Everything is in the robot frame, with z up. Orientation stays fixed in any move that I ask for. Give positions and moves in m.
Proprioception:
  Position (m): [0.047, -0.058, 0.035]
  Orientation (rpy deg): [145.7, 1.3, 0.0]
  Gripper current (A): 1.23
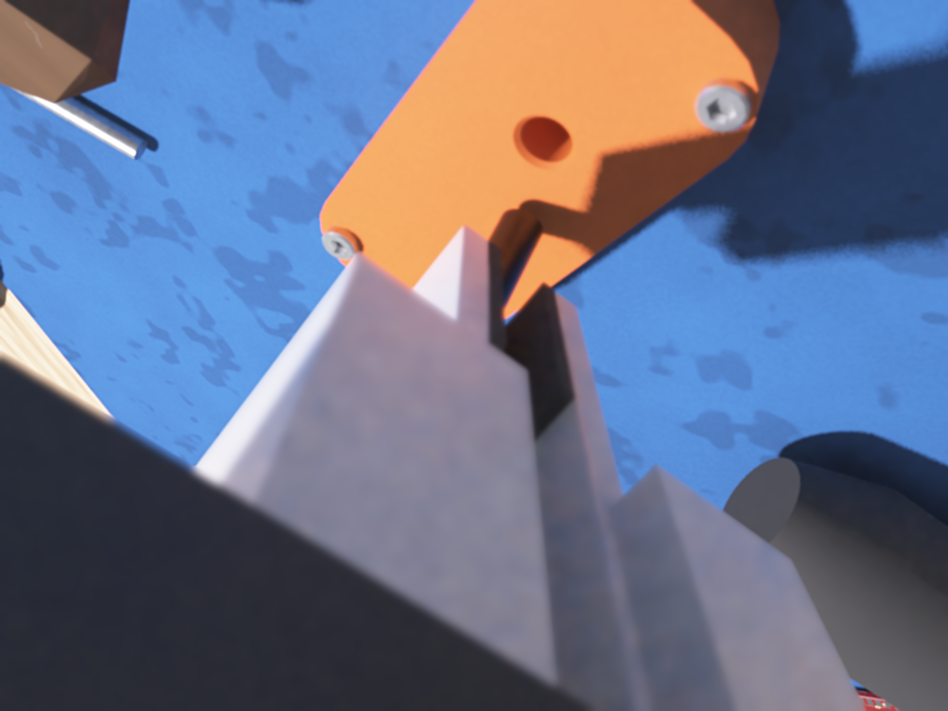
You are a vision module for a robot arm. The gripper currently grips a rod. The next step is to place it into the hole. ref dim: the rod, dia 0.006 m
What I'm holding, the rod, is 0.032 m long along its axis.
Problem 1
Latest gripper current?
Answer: 1.23 A
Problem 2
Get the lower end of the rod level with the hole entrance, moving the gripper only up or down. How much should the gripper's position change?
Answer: [0.000, 0.000, -0.002]
